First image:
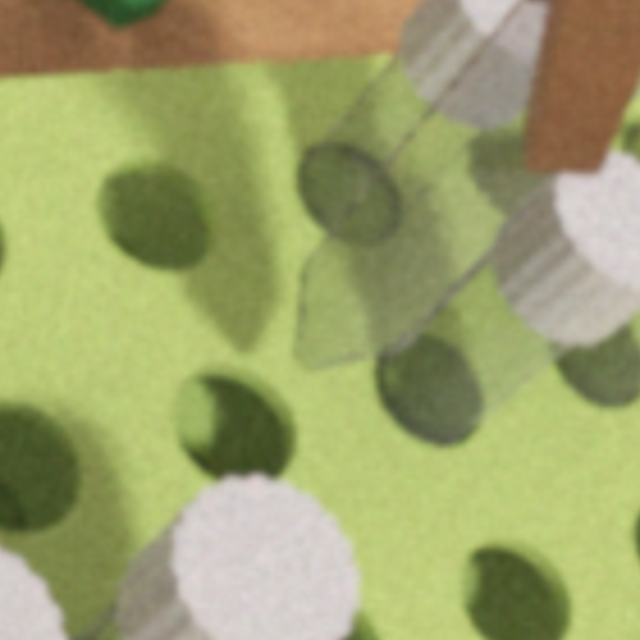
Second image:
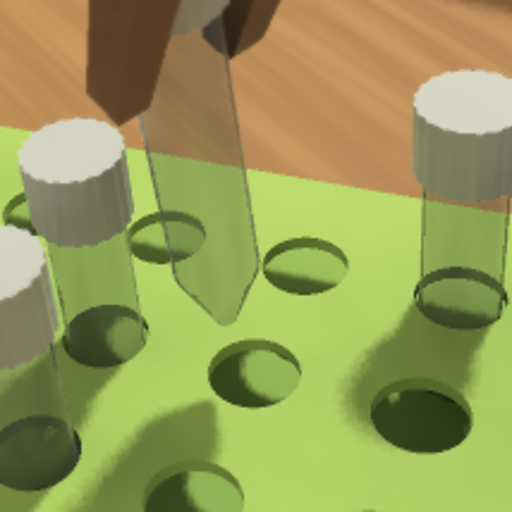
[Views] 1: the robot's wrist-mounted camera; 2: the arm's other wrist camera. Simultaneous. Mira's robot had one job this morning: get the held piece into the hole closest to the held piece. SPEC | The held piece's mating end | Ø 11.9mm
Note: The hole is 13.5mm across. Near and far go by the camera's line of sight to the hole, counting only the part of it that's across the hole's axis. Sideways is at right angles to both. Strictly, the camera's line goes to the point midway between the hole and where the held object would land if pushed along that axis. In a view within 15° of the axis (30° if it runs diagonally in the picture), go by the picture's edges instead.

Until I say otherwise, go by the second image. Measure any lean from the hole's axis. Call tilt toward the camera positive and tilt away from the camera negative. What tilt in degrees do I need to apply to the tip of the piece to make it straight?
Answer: +3°

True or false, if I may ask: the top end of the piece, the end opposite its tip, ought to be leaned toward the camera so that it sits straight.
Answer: False

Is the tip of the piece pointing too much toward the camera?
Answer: No

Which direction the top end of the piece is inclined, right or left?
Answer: It is inclined to the left.

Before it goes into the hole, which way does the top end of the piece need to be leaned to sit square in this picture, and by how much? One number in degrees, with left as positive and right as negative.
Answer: -3°

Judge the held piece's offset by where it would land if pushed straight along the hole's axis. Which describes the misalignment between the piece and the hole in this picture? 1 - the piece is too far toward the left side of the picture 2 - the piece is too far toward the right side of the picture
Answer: 1

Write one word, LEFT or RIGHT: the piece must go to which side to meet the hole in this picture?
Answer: RIGHT
